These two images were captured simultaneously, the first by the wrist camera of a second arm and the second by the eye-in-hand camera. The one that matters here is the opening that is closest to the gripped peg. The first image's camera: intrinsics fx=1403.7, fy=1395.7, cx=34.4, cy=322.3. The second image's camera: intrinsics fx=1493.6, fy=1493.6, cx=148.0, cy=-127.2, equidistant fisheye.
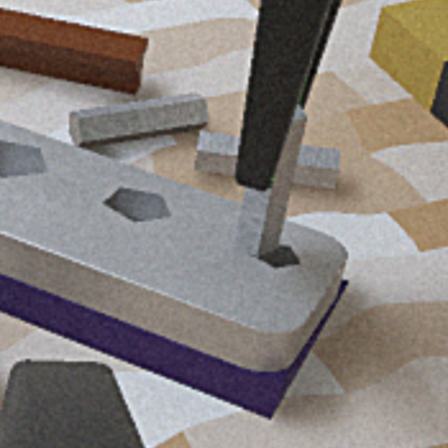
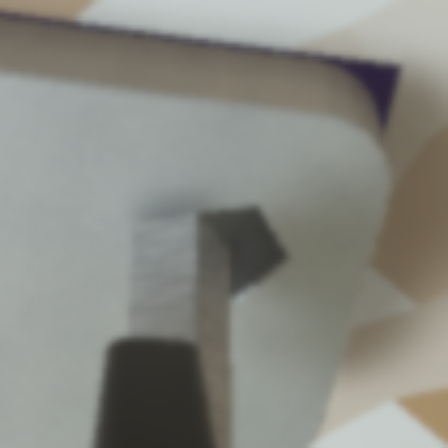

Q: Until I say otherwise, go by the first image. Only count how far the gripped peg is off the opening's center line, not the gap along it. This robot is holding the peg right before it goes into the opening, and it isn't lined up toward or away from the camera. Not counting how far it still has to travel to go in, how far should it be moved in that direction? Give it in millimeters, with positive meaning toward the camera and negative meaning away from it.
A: +1.6 mm

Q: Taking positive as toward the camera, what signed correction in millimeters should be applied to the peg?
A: +1.6 mm

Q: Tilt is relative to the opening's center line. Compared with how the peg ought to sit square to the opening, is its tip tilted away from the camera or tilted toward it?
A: Away from the camera

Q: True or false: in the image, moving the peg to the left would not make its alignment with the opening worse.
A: False

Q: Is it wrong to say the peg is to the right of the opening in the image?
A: Yes

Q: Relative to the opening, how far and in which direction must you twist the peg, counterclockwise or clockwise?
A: Twist it 6° clockwise.
